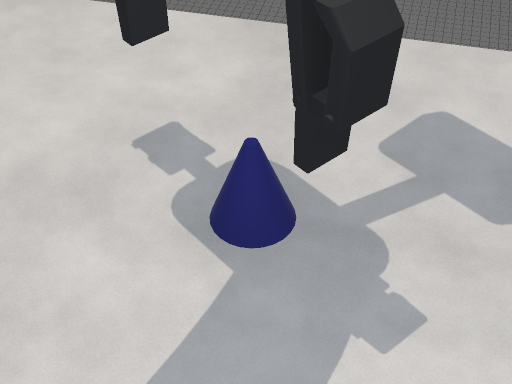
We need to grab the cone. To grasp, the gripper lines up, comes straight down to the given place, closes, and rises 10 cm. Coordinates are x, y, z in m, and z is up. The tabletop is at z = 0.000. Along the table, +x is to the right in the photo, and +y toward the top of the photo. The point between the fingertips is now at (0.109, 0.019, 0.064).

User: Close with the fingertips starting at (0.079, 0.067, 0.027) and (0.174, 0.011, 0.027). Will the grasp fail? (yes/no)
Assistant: yes
